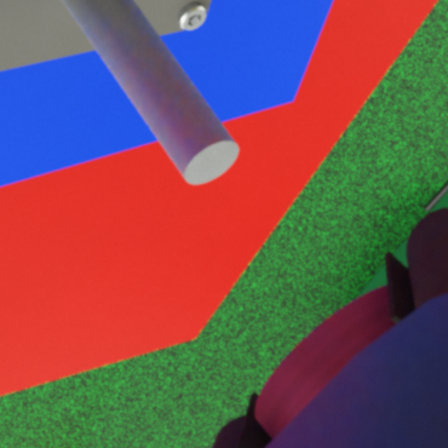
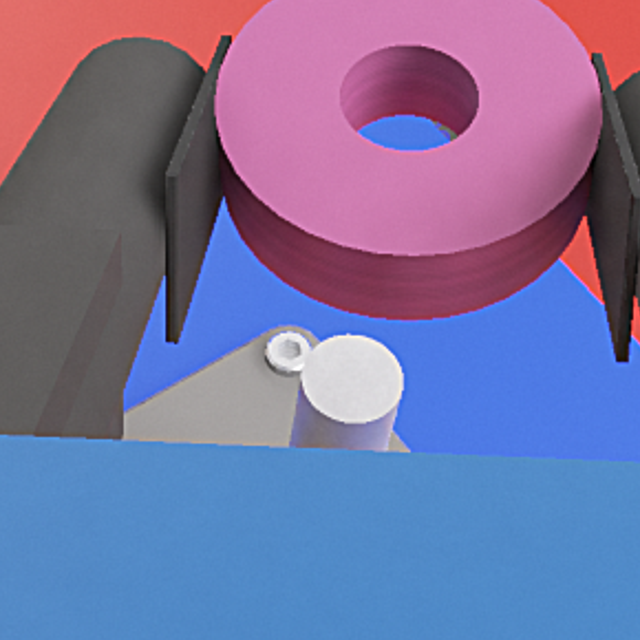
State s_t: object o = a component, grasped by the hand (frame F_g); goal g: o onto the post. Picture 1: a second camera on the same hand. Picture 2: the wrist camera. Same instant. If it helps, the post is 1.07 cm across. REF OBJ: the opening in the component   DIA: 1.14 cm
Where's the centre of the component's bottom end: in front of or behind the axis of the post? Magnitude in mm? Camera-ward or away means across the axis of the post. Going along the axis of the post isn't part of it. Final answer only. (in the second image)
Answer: 4.2 mm in front

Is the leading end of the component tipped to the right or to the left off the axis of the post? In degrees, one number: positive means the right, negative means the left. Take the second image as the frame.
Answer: 6

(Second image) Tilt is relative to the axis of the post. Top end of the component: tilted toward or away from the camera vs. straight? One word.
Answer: toward

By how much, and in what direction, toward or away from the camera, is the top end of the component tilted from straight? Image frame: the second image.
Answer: 2° toward the camera
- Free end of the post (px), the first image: (211, 163)
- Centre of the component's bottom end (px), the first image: (335, 354)
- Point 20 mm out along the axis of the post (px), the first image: (275, 253)
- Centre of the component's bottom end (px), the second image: (406, 167)
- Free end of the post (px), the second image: (352, 378)
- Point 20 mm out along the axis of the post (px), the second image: (376, 267)
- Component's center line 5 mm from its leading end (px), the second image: (408, 129)
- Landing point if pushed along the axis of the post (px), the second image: (351, 413)
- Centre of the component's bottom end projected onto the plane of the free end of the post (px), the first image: (198, 158)
